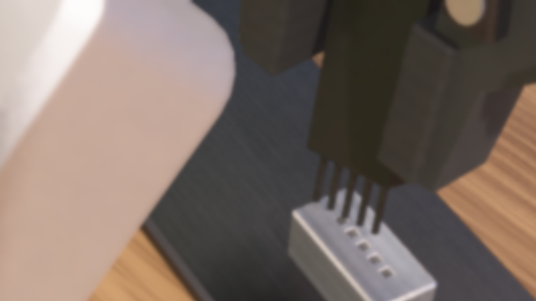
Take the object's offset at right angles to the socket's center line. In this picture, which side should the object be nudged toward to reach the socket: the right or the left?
It should be nudged toward the right.

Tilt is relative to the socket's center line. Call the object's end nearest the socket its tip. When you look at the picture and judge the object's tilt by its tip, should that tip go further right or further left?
The tip should go further right.

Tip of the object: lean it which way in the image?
Right

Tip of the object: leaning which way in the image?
Left

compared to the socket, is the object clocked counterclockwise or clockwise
counterclockwise

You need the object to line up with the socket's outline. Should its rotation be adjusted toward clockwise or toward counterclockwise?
It should be adjusted toward clockwise.

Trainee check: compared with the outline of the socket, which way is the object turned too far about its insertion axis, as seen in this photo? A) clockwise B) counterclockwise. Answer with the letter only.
B

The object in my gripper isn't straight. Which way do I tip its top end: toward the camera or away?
Toward the camera.

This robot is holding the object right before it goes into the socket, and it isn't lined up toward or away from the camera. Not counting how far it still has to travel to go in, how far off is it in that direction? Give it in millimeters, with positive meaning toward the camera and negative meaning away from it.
-3.0 mm

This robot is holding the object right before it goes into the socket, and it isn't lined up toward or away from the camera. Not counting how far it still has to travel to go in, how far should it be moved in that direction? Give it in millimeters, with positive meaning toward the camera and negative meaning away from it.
+3.0 mm

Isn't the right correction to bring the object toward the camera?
Yes
